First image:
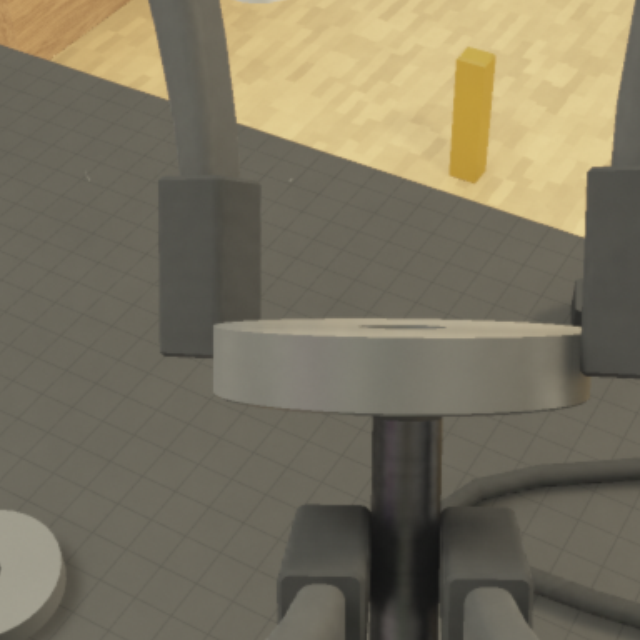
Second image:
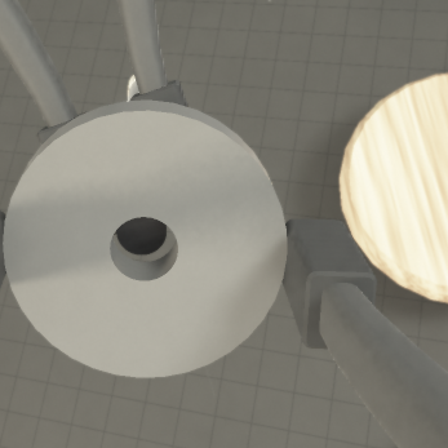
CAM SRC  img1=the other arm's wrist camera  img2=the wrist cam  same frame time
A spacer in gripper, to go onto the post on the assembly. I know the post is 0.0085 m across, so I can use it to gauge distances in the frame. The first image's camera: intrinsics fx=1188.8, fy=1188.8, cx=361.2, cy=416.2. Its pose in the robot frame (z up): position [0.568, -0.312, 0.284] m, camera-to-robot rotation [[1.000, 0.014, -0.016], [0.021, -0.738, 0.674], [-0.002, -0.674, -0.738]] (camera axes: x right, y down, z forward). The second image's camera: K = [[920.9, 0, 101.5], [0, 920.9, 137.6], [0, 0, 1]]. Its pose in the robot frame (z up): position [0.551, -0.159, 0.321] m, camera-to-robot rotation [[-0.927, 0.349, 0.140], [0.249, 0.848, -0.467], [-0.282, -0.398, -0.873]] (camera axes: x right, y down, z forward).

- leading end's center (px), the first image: (400, 393)
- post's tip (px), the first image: (407, 417)
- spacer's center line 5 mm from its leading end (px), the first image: (401, 352)
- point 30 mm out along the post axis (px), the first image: (411, 162)
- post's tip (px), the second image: (141, 231)
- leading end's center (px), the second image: (144, 231)
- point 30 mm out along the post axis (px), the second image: (138, 307)
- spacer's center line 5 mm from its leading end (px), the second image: (144, 242)
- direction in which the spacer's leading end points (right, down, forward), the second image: [0.05, -0.25, 0.97]
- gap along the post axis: 3 mm
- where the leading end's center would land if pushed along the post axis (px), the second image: (144, 225)
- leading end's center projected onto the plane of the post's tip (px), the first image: (400, 417)

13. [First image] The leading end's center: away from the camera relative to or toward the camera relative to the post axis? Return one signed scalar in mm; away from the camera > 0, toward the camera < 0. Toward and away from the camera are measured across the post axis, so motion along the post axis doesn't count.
-1

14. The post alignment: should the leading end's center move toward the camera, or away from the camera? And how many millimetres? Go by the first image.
away, 1 mm

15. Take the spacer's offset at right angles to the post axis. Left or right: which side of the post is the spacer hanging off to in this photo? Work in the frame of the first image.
left

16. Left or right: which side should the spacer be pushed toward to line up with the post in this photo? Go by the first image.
right

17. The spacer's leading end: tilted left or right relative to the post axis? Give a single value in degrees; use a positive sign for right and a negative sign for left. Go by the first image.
+0.1

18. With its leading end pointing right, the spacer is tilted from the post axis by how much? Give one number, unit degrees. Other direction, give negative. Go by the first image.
+0.1

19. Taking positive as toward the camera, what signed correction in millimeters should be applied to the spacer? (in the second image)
-1 mm
